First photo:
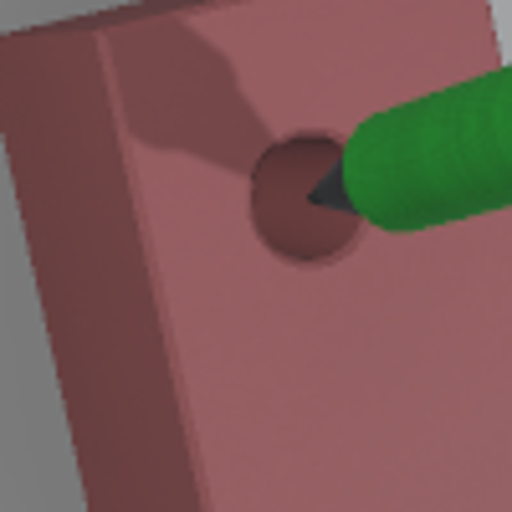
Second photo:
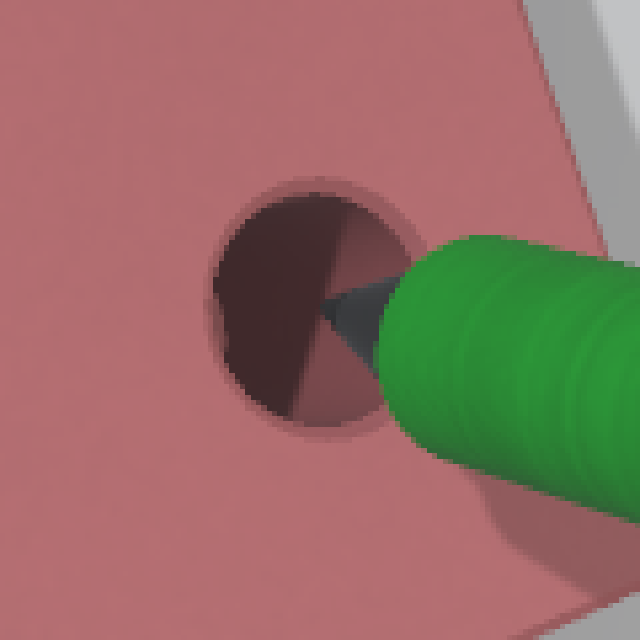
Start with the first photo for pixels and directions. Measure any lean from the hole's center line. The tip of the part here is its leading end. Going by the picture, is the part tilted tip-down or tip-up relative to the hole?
tip-down
